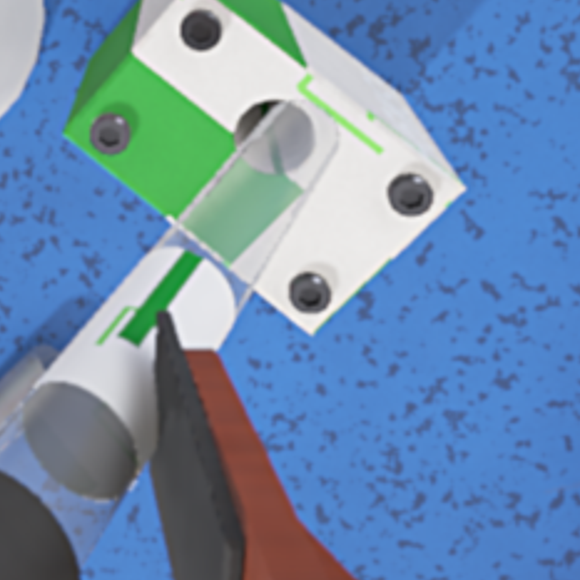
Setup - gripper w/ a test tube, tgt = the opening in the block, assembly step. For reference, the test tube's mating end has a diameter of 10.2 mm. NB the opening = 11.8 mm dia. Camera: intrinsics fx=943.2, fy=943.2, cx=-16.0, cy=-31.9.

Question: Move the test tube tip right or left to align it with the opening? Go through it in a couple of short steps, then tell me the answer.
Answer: Tip at [303, 131], opening at [274, 137]
Gap along the axis ≈ 8.3 mm
Pushed straight in, it lands at [297, 111]
Its miss has a component of 28.2 px right
Scale that way ≈ 6.99 px/mm
Offset = 28.2 / 6.99 = 4.0 mm
So: Left

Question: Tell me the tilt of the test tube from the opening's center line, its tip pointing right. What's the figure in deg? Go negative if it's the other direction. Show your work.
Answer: Tip at [303, 131]
50 mm back along its center line: [168, 316]
If it were straight, that would be at [369, 330]
The difference has a component of 192.7 px left
At about 11.11 px/mm, that's 192.7 / 11.11 = 17.3 mm
Its rear end leans asin(17.3 / 50) = 20° that way, so its tip points right
So: +20

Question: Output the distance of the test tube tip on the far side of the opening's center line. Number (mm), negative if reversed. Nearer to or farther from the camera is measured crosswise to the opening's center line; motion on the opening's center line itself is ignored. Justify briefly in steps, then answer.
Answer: Tip at [303, 131], opening at [274, 137]
Gap along the axis ≈ 8.3 mm
Pushed straight in, it lands at [297, 111]
Its miss has a component of 20.1 px toward the camera
Scale that way ≈ 6.51 px/mm
Offset = 20.1 / 6.51 = 3.1 mm
So: -3.1
